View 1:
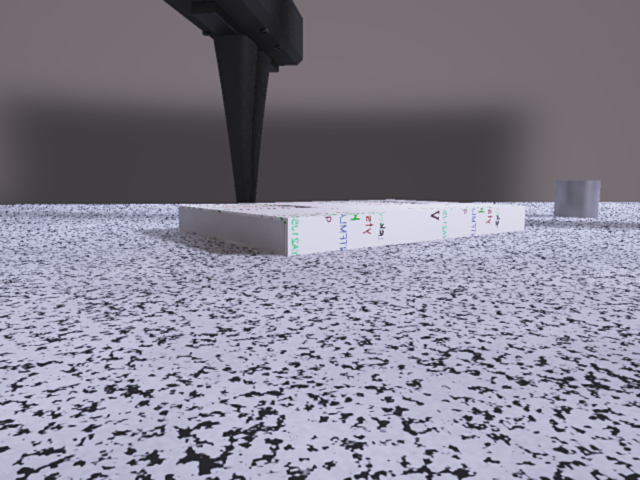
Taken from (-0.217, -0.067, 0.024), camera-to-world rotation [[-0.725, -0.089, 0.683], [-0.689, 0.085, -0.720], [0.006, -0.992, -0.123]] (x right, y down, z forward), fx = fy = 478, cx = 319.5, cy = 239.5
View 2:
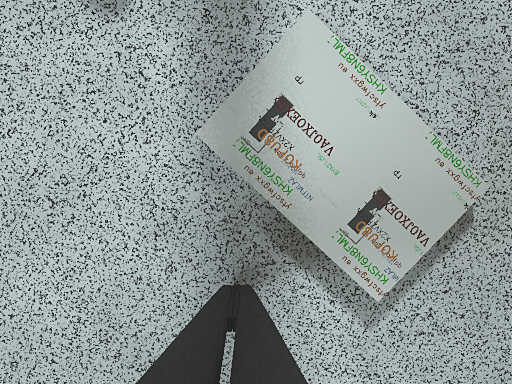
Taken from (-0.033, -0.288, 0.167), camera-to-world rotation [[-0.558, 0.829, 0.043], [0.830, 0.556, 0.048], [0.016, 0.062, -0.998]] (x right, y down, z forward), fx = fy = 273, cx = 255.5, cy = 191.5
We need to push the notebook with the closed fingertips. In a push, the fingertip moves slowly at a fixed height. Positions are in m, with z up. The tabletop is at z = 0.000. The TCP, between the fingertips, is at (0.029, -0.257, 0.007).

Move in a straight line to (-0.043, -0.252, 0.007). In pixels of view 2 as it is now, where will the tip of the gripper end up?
(310, 195)

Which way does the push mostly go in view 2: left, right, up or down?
up

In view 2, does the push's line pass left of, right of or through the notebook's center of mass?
Through it

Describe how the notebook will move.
It slides along with almost no turn.
